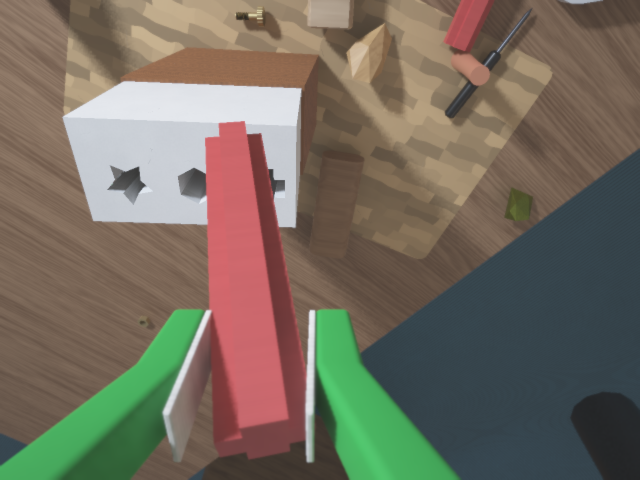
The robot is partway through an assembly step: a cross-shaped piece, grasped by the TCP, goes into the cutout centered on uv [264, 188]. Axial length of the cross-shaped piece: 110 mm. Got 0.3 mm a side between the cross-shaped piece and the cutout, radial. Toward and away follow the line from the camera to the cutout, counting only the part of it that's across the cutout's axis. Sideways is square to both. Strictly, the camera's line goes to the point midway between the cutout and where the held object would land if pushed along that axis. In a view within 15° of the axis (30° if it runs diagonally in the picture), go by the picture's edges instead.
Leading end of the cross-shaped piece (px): (234, 145)
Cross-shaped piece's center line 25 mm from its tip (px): (239, 187)
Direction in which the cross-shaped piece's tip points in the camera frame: [-0.20, -0.73, 0.66]
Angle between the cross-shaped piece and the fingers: 25°
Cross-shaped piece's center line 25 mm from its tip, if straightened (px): (222, 172)
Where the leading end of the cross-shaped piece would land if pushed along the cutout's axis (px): (248, 116)
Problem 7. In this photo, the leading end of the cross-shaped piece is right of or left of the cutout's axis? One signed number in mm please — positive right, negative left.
-17.8
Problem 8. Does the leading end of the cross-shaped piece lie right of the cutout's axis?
No
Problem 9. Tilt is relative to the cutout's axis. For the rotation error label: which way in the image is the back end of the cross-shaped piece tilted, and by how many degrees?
Right, 16°
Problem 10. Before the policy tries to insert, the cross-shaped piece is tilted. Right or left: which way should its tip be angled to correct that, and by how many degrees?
Right, 16 degrees
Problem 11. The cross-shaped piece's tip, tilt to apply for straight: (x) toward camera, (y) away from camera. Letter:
y
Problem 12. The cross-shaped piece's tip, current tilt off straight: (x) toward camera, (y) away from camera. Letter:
x
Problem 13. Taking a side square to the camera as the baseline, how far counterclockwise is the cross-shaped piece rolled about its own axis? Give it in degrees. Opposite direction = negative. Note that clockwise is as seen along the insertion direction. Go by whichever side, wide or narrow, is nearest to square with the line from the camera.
+1
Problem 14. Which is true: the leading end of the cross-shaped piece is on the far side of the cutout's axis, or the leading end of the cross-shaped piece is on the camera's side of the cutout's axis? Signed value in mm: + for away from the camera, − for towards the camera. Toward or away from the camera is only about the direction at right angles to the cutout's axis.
-33.2
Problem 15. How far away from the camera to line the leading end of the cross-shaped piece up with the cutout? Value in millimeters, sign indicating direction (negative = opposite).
+33.2
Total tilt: 18°
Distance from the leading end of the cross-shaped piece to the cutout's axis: 37.7 mm
